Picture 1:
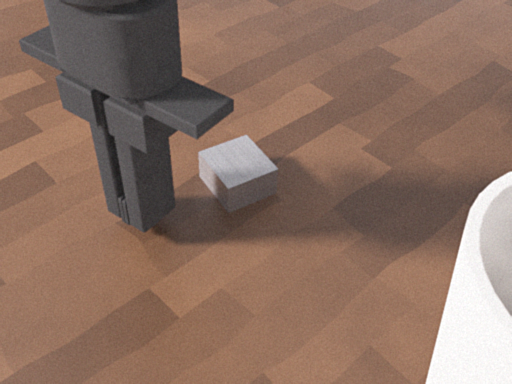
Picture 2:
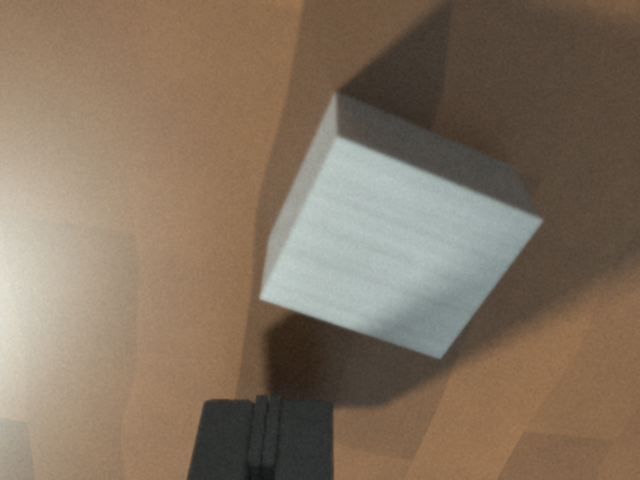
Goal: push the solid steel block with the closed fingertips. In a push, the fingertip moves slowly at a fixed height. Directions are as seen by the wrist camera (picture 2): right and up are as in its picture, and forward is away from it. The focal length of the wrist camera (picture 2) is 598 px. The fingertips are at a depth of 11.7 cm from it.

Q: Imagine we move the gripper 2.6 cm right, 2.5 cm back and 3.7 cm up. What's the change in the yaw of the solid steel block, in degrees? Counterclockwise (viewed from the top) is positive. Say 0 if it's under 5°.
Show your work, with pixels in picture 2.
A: The push goes from (270, 431) to (422, 242).
In picture 2, it goes mostly up.
The center of mass is at (389, 229).
The push's line passes right of the center of mass.
Pushing up, right of the center of mass, turns it counterclockwise.
Answer: 23

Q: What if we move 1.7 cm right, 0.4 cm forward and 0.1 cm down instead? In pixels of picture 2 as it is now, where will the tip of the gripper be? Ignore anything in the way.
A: (357, 428)
